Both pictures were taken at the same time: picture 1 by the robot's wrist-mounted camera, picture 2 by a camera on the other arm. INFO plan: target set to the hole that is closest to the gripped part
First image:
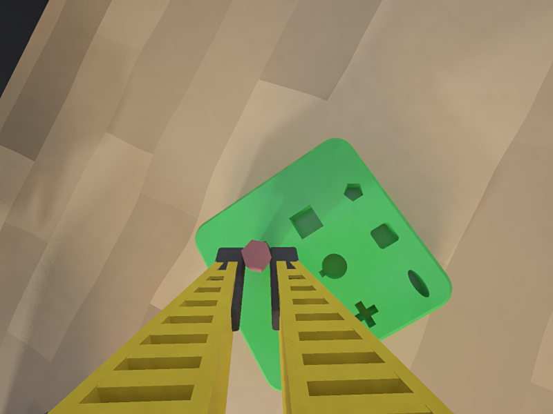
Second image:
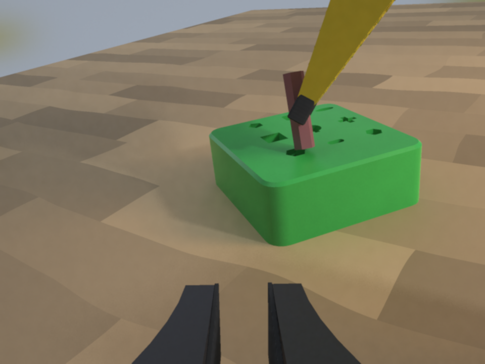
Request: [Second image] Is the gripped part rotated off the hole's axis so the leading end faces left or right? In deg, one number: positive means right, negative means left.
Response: 5
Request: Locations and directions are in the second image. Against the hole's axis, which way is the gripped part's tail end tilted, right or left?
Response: left
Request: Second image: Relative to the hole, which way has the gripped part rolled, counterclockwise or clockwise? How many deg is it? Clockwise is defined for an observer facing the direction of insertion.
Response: clockwise, 12 deg
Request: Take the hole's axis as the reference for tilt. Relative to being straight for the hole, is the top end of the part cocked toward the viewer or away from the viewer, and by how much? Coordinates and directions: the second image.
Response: Away from the viewer, 16°
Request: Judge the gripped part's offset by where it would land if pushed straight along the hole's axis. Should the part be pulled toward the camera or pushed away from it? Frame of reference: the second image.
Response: pushed
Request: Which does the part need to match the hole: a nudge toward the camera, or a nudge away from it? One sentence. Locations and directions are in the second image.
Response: It needs a nudge away from the camera.
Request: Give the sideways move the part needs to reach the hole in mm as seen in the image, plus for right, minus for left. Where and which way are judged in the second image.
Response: -4 mm
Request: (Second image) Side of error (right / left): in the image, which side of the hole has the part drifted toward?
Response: Right
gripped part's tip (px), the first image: (258, 261)
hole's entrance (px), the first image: (260, 251)
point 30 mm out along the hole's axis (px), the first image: (235, 252)
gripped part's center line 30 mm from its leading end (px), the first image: (256, 255)
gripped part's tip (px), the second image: (304, 148)
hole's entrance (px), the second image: (295, 152)
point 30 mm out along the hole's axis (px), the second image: (291, 88)
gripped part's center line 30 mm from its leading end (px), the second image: (294, 82)
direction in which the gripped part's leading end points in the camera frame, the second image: [0.17, 0.98, 0.14]
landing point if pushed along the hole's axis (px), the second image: (305, 152)
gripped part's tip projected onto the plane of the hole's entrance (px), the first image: (259, 261)
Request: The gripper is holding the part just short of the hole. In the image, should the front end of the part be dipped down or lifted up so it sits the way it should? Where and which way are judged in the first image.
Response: up
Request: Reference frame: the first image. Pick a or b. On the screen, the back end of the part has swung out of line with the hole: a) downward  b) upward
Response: b
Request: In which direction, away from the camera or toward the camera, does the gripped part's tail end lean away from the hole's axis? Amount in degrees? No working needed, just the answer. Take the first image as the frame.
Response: toward, 16 deg
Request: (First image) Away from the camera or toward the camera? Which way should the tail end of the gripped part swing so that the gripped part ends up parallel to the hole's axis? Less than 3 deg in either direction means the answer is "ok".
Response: away
